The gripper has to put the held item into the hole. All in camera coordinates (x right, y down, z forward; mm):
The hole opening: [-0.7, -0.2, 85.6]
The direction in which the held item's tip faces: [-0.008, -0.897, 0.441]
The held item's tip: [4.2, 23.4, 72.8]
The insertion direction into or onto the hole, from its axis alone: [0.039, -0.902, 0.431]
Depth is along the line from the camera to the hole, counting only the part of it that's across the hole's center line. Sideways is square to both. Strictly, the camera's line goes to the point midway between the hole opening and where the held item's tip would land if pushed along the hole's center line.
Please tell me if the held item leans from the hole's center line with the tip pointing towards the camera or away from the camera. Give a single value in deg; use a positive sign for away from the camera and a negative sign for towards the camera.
0.6

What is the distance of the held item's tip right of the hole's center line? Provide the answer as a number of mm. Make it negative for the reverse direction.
6.0

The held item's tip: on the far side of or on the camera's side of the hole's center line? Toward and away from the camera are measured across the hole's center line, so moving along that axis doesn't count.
camera's side

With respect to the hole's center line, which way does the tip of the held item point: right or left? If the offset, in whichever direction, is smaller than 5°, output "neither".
neither
